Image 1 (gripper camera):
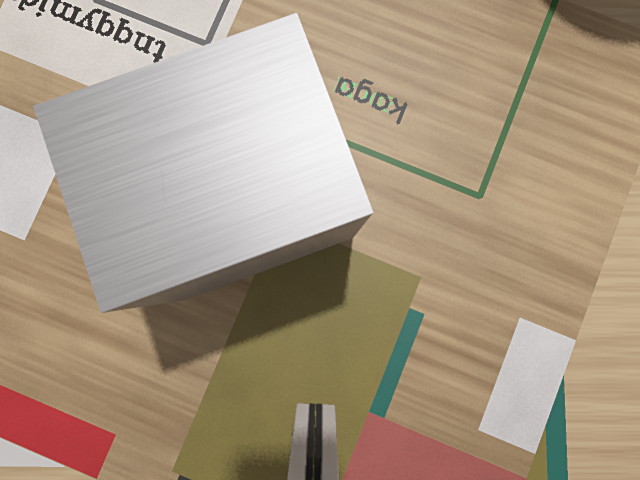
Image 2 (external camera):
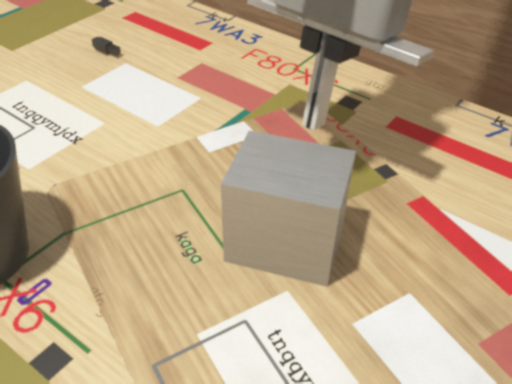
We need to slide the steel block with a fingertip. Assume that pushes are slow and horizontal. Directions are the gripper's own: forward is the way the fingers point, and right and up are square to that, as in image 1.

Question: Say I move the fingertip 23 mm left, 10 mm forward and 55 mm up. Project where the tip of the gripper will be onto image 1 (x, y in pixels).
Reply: (245, 227)

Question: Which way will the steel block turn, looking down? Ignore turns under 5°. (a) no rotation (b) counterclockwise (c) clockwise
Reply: a

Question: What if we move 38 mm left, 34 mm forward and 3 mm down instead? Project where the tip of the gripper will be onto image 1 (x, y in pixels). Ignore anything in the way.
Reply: (210, 385)

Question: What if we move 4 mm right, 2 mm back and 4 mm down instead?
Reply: (328, 445)

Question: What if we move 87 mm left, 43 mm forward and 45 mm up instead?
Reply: (82, 241)
